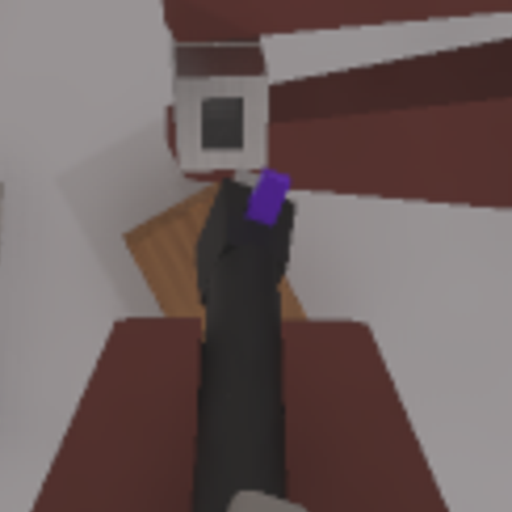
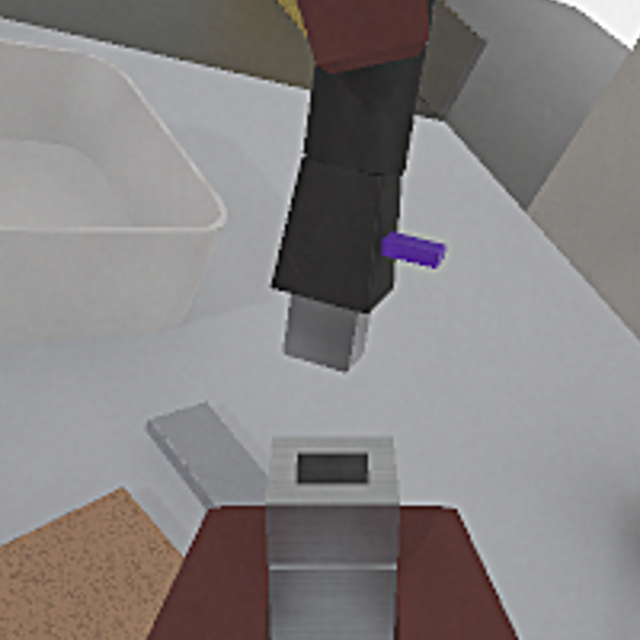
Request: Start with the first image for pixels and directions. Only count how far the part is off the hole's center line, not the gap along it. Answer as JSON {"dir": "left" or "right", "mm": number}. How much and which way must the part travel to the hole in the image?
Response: {"dir": "left", "mm": 1.1}
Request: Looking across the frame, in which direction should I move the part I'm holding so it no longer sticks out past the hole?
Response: To the left.
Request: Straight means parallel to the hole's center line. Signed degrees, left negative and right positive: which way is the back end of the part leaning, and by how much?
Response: -4.9°
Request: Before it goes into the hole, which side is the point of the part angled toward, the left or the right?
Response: It's angled toward the right.
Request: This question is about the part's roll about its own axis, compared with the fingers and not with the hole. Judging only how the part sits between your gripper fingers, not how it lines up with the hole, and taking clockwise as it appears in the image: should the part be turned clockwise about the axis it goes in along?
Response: No
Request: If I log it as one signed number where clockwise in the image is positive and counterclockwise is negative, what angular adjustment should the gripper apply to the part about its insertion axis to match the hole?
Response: -21.0°
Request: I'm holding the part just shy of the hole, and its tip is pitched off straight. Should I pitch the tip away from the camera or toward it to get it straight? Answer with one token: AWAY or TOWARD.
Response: TOWARD
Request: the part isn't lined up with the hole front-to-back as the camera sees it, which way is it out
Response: back, away from the camera
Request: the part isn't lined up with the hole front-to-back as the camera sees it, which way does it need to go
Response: forward, toward the camera
